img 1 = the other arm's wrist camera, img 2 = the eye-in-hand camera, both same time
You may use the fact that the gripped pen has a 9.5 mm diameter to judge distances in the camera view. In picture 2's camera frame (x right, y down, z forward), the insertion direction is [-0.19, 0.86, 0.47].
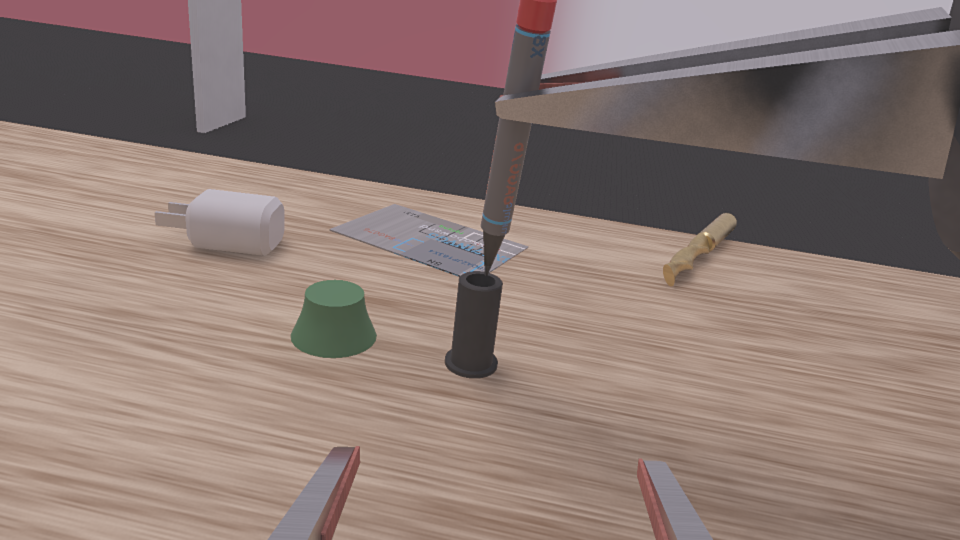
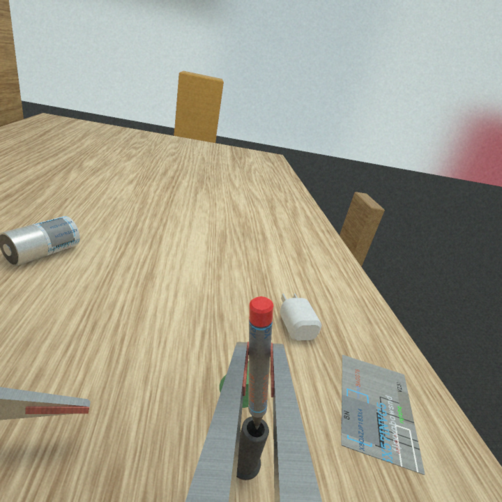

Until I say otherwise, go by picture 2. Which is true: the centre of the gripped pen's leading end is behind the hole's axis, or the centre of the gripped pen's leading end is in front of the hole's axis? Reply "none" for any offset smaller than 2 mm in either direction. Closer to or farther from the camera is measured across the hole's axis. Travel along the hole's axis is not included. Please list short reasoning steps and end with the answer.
Picture 2: lower end at (256, 428), hole at (255, 428)
Picture 1: lower end at (486, 275), hole at (480, 280)
Let g be the gap along the axis, d the offset away from picture 2's camera, and s the offset to the right in picture 2
s ≈ 0.6 mm
In picture 2 it looks 0.1 mm out along the axis: 0.58 g + 0.82 d = 0.1
In picture 1 it looks 1.9 mm out along the axis: 0.9 g + 0.22 d + 0.37 s = 1.9
Solving: g = 2.2 mm, d = -1.4 mm
Answer: none
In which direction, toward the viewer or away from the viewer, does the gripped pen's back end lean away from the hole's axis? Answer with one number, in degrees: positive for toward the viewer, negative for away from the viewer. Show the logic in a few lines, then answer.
Lower end at (256, 428)
50 mm back along its center line: (259, 370)
If it were straight, that would be at (277, 363)
The difference has a component of 11.7 px toward the viewer
At about 1.61 px/mm, that's 11.7 / 1.61 = 7.3 mm
Its back end leans asin(7.3 / 50) = 8° that way, so its lower end points away from the viewer
Answer: 8
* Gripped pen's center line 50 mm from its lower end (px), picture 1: (511, 140)
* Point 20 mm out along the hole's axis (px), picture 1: (487, 225)
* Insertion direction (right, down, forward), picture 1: [-0.11, 0.90, 0.42]
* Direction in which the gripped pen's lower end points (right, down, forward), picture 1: [-0.15, 0.80, 0.59]
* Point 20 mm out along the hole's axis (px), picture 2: (263, 404)
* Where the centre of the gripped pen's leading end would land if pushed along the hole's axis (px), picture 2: (256, 431)
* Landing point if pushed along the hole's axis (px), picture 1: (485, 280)
